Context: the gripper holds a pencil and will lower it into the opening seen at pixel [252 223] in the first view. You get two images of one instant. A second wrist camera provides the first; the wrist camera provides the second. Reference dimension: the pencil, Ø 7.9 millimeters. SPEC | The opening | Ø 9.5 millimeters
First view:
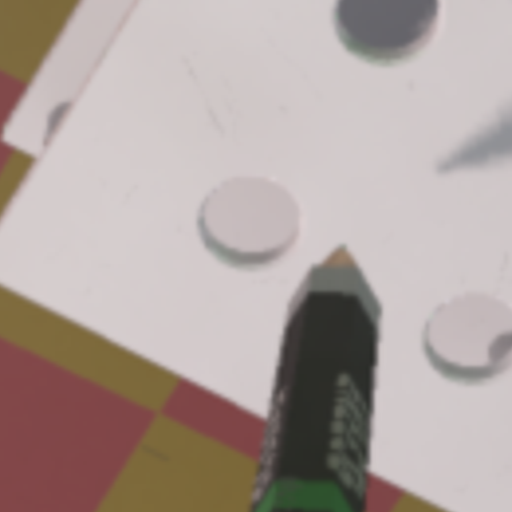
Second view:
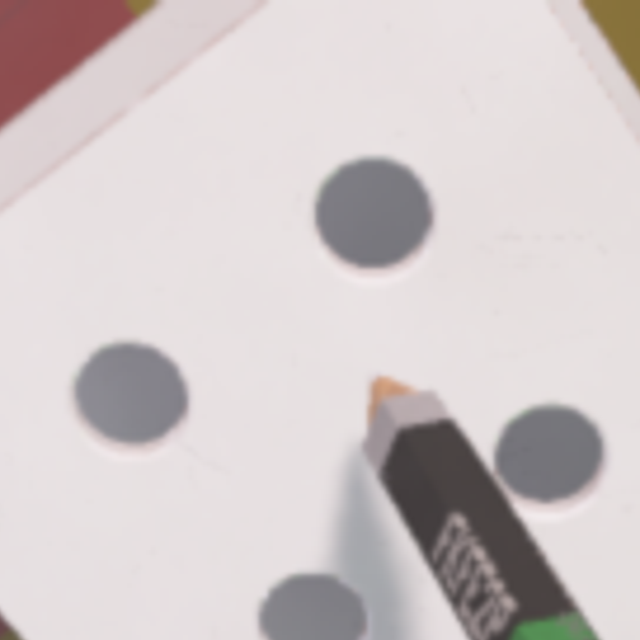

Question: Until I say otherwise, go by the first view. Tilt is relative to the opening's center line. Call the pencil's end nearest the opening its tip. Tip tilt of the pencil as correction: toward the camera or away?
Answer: As correction, the tip should be tilted 10° toward the camera.

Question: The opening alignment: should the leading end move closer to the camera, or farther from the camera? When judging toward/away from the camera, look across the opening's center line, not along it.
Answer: farther

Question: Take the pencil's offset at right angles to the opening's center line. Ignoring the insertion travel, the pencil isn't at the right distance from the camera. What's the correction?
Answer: Move it farther from the camera.

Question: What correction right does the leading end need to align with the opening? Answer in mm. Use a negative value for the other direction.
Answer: -8.3

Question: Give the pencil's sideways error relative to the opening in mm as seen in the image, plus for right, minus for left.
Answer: +8.3 mm

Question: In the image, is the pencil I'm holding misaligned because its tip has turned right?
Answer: Yes

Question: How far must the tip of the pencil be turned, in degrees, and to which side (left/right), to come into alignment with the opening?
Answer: 5 degrees, left
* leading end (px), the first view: (342, 248)
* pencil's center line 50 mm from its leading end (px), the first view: (310, 492)
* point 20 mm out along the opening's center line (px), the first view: (252, 334)
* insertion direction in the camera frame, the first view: [0.05, -0.35, 0.93]
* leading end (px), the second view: (374, 376)
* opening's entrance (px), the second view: (373, 221)
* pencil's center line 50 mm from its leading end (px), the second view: (531, 634)
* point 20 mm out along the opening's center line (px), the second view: (378, 305)
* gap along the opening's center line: 10.6 mm
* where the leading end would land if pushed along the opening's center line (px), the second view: (371, 329)
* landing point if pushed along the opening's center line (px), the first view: (338, 192)
